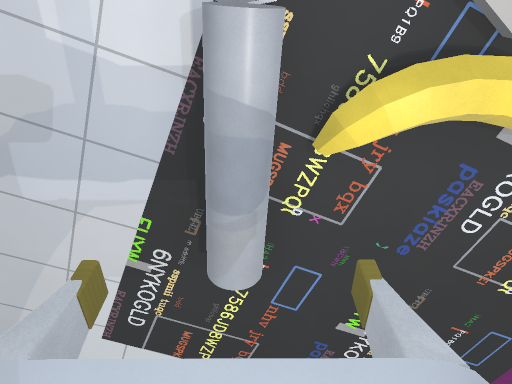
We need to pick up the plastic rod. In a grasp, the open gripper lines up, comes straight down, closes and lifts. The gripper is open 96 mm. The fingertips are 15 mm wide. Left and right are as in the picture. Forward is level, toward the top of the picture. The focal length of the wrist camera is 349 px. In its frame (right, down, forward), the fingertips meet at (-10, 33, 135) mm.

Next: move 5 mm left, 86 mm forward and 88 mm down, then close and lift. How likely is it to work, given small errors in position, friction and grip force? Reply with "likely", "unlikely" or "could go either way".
could go either way
